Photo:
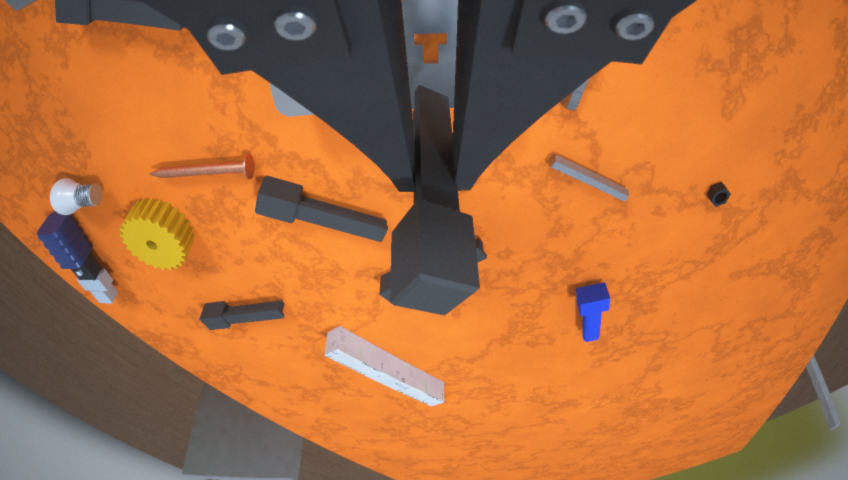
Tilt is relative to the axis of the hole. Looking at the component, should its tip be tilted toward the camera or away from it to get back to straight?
away
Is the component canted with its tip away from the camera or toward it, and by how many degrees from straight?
Tip toward the camera, 10°
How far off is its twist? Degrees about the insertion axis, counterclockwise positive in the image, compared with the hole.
-30
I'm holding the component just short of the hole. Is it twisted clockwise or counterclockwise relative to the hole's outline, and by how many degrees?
Clockwise, 30 degrees.
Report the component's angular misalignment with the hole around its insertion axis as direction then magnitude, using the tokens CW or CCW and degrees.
CW 30
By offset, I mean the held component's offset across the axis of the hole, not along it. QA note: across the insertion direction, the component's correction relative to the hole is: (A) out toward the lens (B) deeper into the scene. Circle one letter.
A
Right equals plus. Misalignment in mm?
-2 mm
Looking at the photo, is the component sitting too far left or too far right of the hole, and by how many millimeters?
Too far left, 2 mm
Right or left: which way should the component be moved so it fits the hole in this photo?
right
